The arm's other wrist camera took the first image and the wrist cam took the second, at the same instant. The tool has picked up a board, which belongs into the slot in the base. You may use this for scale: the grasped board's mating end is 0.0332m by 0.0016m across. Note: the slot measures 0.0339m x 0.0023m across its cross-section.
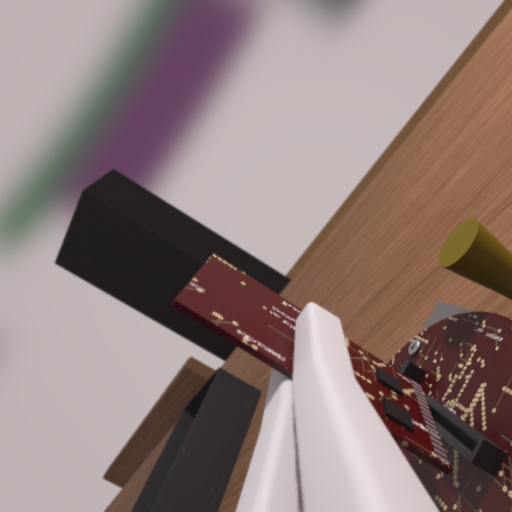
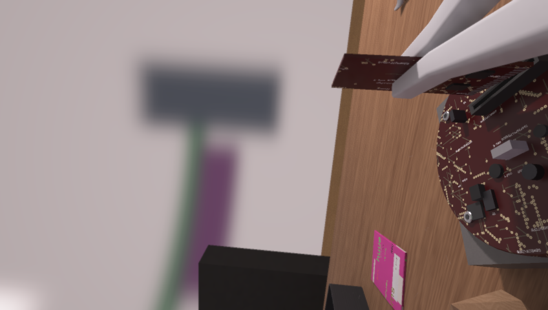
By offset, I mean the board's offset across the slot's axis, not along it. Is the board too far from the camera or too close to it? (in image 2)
Too close to the camera, by 5 mm.
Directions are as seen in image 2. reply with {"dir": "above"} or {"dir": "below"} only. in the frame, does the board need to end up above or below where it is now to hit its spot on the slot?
{"dir": "below"}
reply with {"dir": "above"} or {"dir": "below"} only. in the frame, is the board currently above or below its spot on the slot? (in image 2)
{"dir": "above"}
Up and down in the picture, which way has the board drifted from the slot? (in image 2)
Up
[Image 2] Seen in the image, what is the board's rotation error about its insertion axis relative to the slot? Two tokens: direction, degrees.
clockwise 19
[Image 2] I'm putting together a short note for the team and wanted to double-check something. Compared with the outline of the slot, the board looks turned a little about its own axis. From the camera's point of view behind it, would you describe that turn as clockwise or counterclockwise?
Clockwise
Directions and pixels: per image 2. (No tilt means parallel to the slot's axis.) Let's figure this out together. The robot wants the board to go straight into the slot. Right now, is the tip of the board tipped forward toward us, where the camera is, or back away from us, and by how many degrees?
Forward toward us, 2 degrees.
